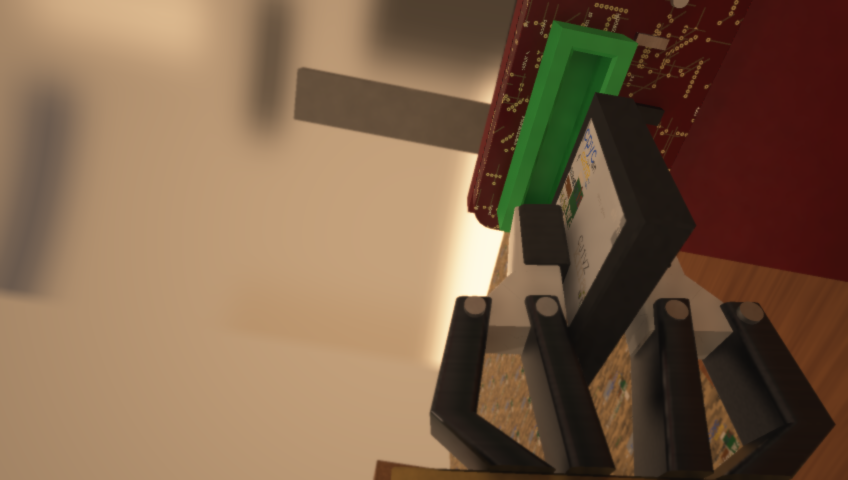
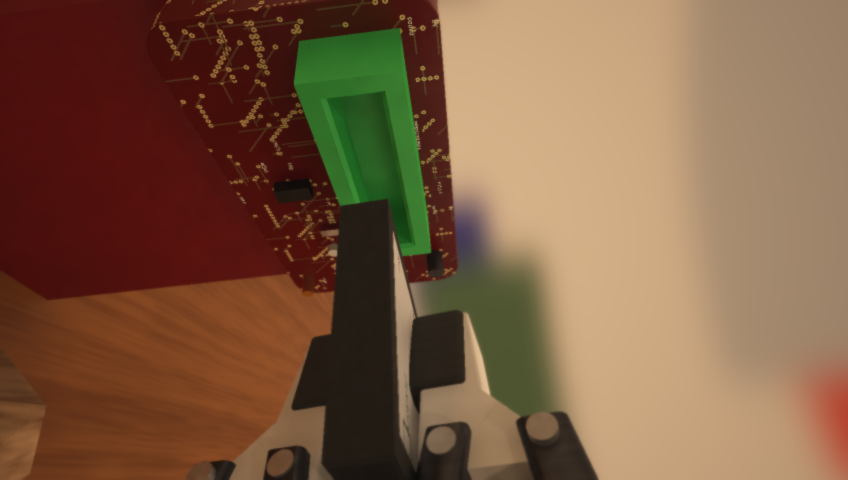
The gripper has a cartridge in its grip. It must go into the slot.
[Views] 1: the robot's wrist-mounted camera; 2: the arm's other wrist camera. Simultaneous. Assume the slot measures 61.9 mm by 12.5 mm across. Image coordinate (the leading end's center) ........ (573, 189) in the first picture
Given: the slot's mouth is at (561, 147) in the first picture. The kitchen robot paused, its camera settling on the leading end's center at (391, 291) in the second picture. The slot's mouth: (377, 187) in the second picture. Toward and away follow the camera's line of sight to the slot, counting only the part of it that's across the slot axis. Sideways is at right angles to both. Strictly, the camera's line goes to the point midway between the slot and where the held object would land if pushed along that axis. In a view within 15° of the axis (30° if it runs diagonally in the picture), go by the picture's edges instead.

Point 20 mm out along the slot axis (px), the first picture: (573, 171)
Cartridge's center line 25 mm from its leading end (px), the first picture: (586, 248)
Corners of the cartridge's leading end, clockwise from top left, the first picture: (596, 93), (628, 99), (555, 263), (530, 258)
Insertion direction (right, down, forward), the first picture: [0.05, -0.53, 0.85]
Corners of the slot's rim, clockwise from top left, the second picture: (326, 102), (381, 95), (412, 245), (374, 249)
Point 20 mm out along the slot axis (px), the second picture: (378, 246)
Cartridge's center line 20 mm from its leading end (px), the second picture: (393, 366)
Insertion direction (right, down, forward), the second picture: [-0.07, -0.82, 0.56]
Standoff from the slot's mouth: 33.6 mm
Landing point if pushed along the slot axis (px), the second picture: (387, 184)
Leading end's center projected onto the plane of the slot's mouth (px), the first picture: (552, 146)

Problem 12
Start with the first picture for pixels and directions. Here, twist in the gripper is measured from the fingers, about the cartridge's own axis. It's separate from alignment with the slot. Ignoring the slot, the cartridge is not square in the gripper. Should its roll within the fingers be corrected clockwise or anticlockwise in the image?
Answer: Anticlockwise

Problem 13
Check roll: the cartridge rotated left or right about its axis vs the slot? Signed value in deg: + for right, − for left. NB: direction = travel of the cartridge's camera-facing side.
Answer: -1.6

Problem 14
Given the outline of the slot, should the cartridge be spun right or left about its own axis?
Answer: Right

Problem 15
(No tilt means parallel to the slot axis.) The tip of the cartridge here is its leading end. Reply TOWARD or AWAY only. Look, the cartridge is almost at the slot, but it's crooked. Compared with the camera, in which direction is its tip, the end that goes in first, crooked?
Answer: TOWARD

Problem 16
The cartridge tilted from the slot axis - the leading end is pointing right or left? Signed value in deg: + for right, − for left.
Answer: 7.2

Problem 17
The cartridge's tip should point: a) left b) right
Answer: a

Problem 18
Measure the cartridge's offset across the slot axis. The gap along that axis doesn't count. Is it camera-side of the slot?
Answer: Yes.

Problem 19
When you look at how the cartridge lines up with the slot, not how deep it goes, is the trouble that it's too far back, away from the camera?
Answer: No
